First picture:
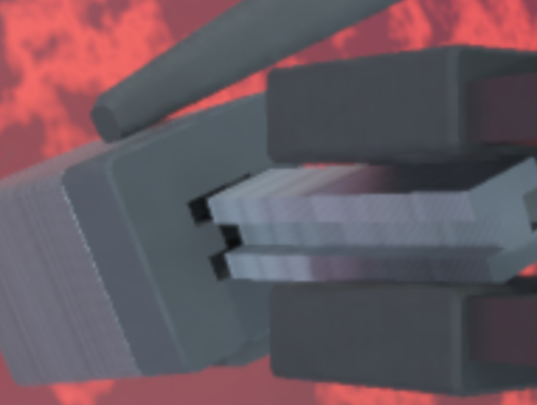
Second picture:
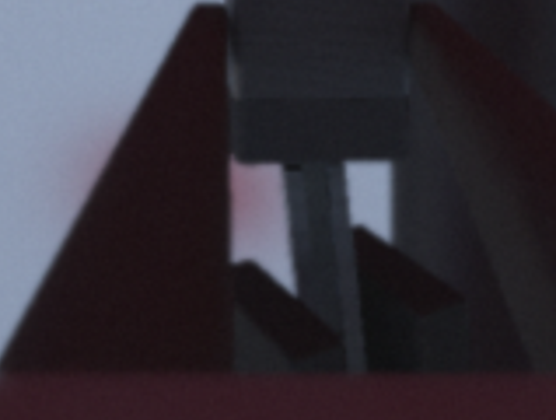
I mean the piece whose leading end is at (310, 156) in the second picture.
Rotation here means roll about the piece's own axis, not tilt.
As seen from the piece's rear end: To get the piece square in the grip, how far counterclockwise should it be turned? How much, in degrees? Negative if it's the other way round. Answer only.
-20.8
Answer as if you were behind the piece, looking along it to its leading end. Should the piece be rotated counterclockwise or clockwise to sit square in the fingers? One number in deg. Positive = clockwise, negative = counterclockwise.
20.8
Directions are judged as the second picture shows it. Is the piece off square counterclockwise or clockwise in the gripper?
Clockwise
